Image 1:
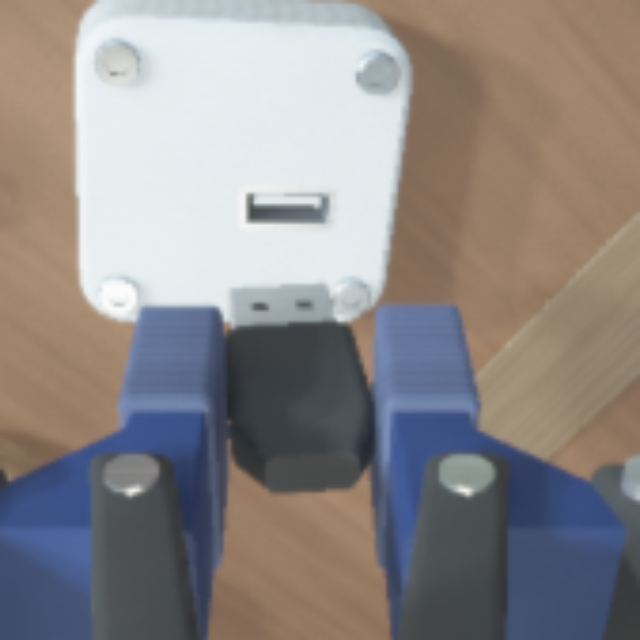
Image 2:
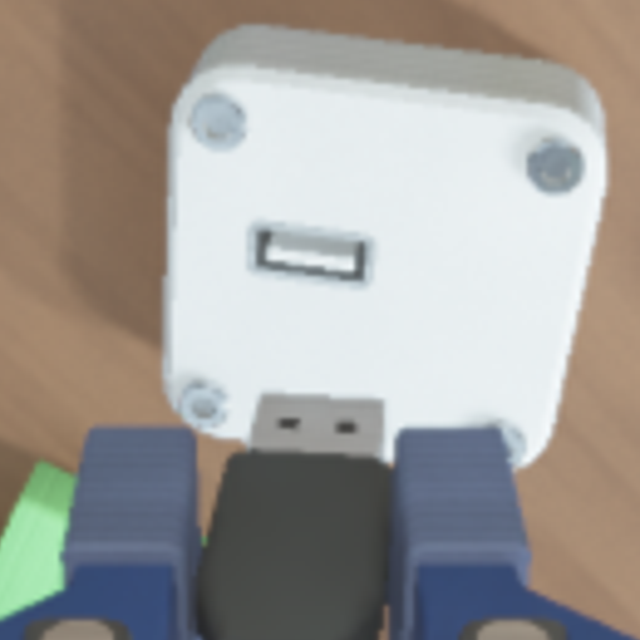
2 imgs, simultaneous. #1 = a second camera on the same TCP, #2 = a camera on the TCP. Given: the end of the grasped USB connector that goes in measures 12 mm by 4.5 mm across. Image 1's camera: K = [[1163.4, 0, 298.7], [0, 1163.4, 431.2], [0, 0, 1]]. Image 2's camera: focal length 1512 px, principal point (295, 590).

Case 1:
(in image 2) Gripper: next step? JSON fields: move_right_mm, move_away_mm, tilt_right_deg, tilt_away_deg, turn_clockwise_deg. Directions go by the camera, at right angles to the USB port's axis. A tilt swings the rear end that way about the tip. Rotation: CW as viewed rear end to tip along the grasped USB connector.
{"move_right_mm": -5.2, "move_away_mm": -0.2, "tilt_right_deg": -1, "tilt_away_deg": 0, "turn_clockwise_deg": 5}
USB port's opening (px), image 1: (287, 208)
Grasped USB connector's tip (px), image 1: (277, 300)
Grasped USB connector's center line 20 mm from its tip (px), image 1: (294, 386)
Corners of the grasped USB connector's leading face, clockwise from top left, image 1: (228, 286), (326, 281), (326, 314), (229, 319)
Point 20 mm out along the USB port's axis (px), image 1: (306, 269)
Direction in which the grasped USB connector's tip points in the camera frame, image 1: [-0.11, -0.56, 0.82]
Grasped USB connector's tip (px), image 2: (323, 414)
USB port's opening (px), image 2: (310, 255)
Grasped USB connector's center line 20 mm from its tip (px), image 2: (300, 538)
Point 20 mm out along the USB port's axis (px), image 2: (285, 342)
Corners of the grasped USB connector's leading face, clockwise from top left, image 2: (259, 389), (387, 396), (386, 438), (260, 431)
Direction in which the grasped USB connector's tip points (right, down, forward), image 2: [0.11, -0.61, 0.78]
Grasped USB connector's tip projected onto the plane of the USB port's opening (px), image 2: (356, 269)
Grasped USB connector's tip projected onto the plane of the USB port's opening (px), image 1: (252, 201)
